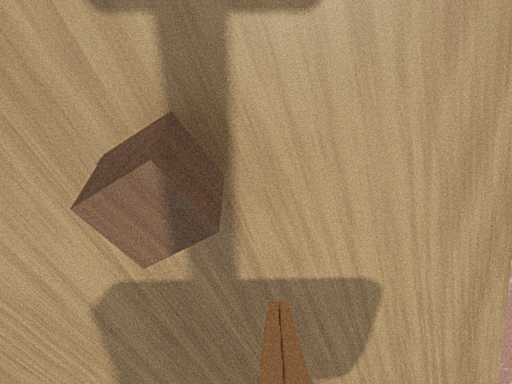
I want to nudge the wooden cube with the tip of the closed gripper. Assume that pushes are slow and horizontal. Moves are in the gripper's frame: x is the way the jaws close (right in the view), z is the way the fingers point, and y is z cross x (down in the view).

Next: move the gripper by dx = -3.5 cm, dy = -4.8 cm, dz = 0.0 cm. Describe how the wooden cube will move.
It slides, and turns clockwise by about 35° (seen from above).

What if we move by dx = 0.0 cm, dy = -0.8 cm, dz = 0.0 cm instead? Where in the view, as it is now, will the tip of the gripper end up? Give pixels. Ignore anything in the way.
(278, 289)
